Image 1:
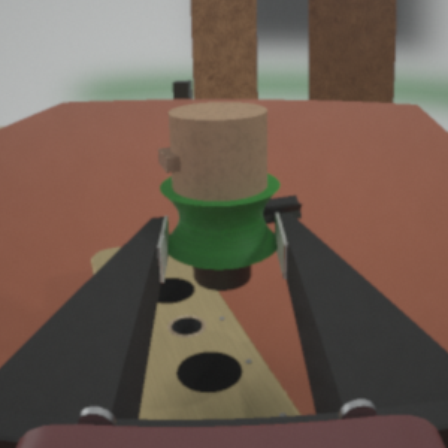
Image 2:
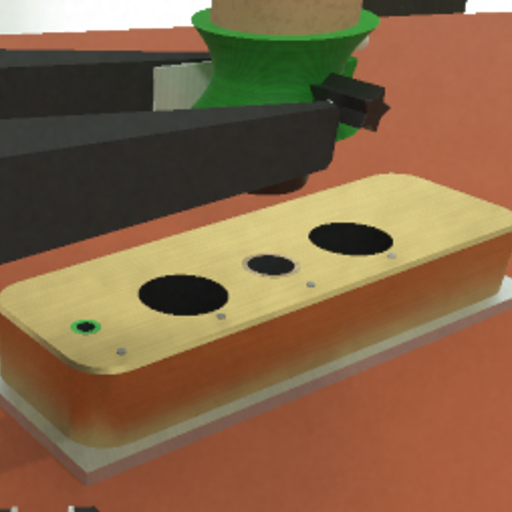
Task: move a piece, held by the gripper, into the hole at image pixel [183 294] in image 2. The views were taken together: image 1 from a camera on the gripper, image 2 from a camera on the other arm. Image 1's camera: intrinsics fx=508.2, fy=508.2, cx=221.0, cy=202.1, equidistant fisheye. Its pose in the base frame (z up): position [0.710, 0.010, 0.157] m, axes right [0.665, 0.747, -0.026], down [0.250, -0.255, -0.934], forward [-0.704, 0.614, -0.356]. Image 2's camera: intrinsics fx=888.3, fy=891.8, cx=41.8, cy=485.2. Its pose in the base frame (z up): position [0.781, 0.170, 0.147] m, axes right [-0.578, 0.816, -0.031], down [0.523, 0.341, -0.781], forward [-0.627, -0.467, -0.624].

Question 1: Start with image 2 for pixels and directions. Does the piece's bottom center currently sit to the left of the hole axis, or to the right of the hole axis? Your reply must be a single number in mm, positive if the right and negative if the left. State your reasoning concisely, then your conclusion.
Bottom at (263, 180), hole at (183, 294)
Gap along the axis ≈ 26.1 mm
Pushed straight in, it lands at (248, 295)
Its miss has a component of 65.4 px to the right
Scale that way ≈ 4.49 px/mm
Offset = 65.4 / 4.49 = 14.6 mm
So: 14.6
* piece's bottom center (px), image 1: (222, 276)
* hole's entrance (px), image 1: (209, 371)
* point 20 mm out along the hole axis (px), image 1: (206, 318)
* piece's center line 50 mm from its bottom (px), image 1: (218, 115)
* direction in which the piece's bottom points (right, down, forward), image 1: [0.03, 0.93, 0.36]
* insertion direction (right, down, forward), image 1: [0.03, 0.93, 0.36]
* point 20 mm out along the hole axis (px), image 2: (189, 208)
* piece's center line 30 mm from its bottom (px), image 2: (283, 19)
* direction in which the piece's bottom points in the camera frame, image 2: [0.03, 0.78, 0.62]
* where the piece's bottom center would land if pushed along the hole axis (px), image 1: (224, 344)
